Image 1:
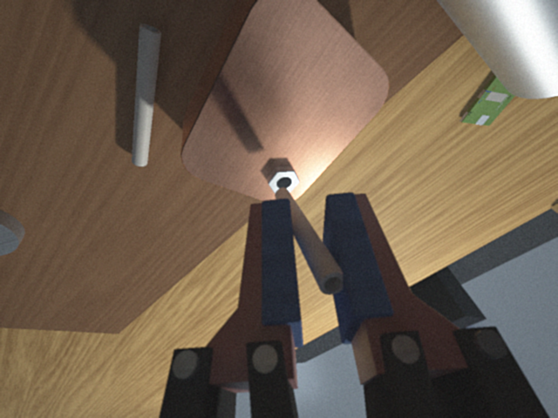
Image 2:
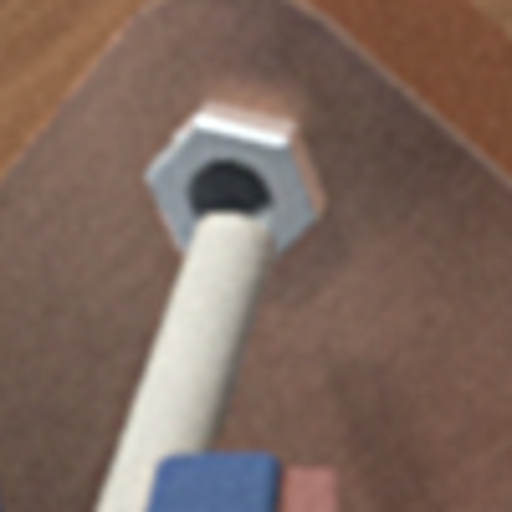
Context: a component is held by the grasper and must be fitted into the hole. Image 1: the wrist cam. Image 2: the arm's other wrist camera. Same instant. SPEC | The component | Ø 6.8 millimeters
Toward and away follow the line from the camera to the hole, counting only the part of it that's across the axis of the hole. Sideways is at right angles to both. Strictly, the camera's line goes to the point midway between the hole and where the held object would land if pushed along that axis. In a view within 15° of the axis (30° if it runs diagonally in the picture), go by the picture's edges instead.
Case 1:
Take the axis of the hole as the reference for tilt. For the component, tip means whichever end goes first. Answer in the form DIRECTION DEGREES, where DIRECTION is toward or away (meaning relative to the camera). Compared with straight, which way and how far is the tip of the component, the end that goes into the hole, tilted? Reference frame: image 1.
away 22
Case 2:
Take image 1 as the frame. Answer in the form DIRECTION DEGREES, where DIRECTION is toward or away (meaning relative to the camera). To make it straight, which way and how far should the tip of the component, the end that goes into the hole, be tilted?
toward 22
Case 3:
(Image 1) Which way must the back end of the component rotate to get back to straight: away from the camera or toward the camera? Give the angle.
Away from the camera, 22°
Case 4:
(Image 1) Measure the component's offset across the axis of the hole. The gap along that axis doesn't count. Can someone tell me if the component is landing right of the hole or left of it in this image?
It's landing left of it.
